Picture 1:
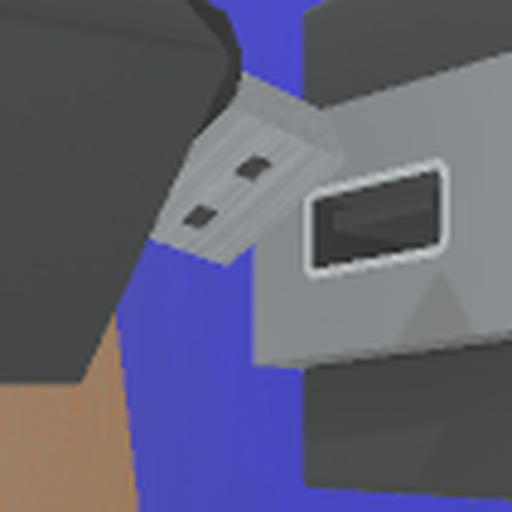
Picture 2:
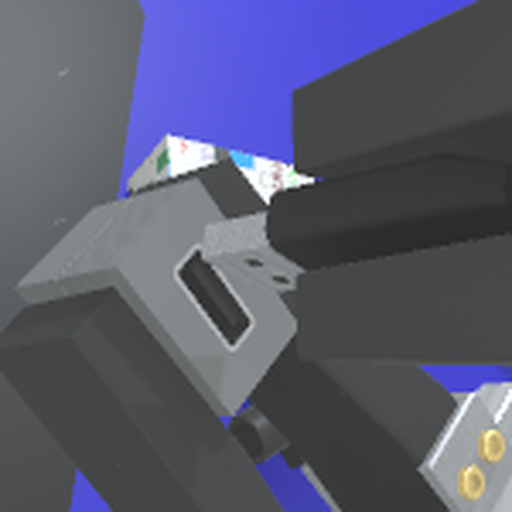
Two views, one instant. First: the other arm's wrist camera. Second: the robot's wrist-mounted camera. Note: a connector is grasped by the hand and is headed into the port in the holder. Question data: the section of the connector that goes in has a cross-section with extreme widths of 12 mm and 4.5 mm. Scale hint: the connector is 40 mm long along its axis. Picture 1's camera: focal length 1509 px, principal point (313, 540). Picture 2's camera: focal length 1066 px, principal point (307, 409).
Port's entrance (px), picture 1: (372, 221)
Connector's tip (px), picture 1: (277, 191)
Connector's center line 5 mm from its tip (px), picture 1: (224, 169)
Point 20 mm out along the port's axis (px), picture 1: (134, 172)
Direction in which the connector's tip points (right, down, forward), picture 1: [0.67, 0.12, 0.73]
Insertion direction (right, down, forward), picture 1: [0.73, 0.00, 0.68]
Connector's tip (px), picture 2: (234, 260)
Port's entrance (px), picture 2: (215, 298)
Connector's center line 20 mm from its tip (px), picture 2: (369, 235)
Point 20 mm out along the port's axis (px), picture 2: (327, 280)
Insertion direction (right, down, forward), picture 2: [-0.71, 0.03, 0.71]
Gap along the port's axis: 5 mm
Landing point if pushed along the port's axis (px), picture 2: (206, 266)
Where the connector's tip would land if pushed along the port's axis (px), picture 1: (334, 203)

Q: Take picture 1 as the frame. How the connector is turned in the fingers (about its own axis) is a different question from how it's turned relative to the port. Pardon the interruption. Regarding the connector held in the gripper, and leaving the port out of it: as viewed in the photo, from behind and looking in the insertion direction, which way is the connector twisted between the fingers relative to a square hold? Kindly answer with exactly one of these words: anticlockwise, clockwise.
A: clockwise

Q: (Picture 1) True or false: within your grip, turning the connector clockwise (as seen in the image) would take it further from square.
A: True

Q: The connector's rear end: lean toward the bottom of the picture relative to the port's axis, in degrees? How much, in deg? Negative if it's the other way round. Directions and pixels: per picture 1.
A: -8.1

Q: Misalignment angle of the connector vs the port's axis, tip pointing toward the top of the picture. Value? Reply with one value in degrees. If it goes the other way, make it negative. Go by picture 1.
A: -8.1

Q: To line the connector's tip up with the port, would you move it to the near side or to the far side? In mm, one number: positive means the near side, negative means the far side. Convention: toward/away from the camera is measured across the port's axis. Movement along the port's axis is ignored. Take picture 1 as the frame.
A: 4

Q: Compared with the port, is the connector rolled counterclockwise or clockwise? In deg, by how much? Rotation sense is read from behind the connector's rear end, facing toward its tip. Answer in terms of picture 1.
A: Counterclockwise, 29.2°

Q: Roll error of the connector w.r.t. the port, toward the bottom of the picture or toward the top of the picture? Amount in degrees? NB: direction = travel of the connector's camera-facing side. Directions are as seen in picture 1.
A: Up, 29.2°
